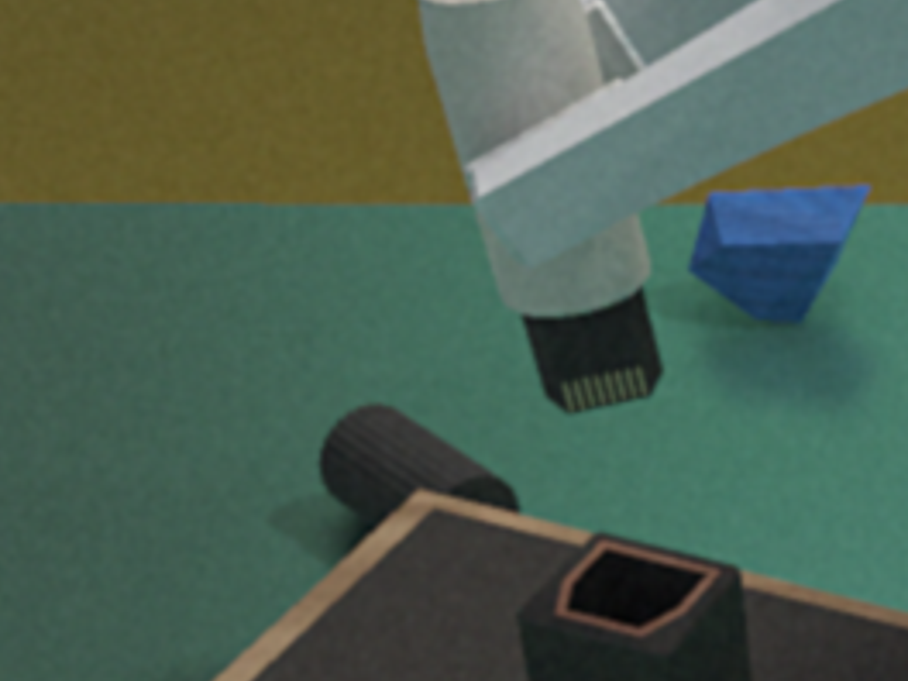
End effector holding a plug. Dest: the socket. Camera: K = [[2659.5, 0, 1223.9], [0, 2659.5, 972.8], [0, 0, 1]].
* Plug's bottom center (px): (604, 380)
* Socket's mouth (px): (630, 590)
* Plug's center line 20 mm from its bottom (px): (559, 218)
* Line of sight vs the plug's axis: 64 degrees
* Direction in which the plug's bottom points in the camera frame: [0.10, 0.75, 0.66]
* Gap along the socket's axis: 29 mm
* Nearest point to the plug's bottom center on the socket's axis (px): (602, 381)
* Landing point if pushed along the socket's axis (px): (631, 588)

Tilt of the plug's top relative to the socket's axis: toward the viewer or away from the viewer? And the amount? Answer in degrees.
4 degrees away

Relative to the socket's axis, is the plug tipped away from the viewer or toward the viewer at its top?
Away

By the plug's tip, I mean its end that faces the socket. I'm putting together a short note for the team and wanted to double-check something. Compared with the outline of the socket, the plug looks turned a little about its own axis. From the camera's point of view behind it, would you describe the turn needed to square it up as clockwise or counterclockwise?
Clockwise

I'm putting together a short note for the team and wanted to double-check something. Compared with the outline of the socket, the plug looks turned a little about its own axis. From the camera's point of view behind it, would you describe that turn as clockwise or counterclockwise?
Counterclockwise

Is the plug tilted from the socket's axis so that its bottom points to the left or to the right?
Right

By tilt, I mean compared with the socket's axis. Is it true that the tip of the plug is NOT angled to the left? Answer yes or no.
yes
